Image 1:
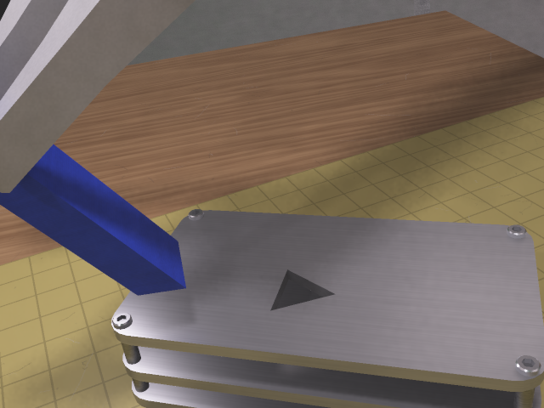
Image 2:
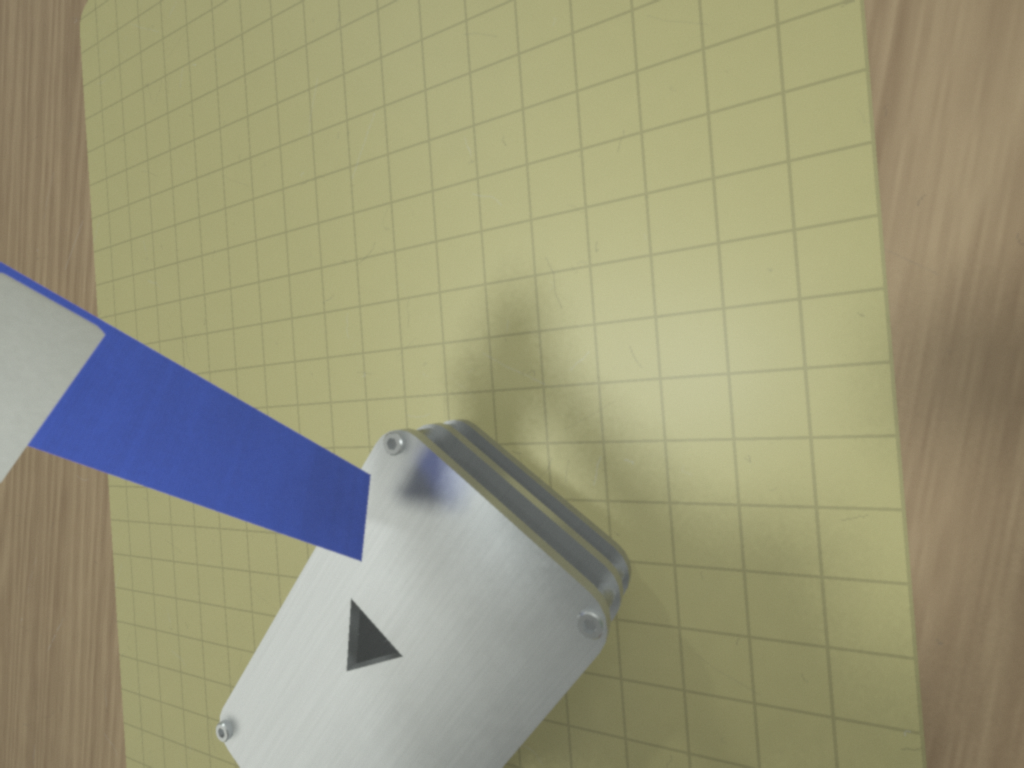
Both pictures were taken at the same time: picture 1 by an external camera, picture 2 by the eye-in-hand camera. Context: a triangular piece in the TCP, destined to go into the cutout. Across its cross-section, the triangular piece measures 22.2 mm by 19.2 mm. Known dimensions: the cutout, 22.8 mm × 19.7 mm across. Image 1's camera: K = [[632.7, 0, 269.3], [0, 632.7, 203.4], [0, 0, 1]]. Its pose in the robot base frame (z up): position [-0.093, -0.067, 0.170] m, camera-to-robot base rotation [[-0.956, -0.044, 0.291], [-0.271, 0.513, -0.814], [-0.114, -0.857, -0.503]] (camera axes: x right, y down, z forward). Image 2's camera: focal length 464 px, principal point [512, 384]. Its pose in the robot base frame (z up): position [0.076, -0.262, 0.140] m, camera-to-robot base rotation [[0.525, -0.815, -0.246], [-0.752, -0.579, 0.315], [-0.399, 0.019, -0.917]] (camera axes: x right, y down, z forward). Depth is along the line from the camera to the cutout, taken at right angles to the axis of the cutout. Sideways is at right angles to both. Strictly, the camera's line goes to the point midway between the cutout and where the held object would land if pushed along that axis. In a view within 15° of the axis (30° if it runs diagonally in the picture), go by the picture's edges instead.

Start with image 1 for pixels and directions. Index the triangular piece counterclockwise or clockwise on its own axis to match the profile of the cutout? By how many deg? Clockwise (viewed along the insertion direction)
counterclockwise, 35°
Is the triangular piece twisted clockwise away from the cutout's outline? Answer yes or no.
Yes
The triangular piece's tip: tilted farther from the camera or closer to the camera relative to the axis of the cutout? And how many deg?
farther, 12°
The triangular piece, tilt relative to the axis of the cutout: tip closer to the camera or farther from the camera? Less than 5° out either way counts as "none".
farther
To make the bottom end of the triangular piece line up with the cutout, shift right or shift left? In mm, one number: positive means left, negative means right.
-41.2
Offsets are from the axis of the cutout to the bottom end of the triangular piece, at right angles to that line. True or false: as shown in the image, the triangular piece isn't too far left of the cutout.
False
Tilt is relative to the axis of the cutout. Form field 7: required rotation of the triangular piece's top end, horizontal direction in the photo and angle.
Right, 31°
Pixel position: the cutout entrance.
[297, 290]
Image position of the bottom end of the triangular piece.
[169, 276]
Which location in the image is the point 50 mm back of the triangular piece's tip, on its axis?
[49, 190]
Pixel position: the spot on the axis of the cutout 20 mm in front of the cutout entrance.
[292, 242]
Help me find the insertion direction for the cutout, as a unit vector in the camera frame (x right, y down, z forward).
[0.11, 0.86, 0.50]
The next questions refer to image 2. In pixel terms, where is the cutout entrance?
[366, 641]
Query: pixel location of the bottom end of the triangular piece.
[349, 523]
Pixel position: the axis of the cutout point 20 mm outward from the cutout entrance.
[311, 683]
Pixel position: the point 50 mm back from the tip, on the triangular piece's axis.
[152, 438]
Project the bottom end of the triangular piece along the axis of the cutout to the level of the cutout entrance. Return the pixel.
[387, 507]
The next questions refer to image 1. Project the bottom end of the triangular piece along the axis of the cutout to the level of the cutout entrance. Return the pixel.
[178, 312]
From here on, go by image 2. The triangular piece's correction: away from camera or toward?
Away from the camera.
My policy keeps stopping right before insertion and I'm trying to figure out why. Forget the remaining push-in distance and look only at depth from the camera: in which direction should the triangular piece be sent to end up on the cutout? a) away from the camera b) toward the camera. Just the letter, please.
a
